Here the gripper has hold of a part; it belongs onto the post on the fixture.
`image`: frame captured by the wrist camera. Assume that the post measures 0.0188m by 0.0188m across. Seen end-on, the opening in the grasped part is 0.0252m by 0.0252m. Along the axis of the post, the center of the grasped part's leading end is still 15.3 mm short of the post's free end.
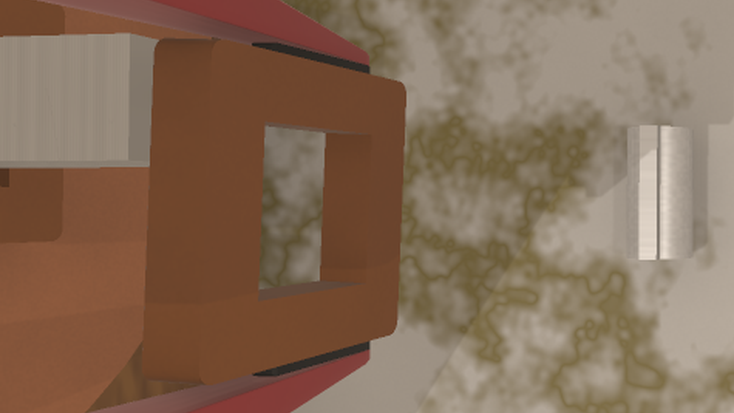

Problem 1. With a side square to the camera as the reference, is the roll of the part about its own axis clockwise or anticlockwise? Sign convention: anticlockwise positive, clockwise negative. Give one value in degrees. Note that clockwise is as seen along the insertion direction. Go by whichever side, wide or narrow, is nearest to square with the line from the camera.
3
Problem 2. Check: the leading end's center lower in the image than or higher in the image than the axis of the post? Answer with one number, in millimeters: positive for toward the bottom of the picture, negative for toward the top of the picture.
16.3
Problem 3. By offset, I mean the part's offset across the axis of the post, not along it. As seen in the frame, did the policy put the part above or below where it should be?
Below
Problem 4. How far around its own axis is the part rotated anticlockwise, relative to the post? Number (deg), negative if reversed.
1
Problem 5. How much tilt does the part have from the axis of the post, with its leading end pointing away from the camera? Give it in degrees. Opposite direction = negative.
-1
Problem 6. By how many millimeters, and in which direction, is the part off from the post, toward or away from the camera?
0.9 mm toward the camera
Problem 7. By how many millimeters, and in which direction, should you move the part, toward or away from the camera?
0.9 mm away from the camera
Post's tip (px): (181,104)
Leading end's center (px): (270,207)
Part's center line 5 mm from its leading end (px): (299,209)
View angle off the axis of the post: 48°
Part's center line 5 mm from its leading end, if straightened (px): (299,207)
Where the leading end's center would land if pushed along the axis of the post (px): (181,207)
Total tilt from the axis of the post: 3°
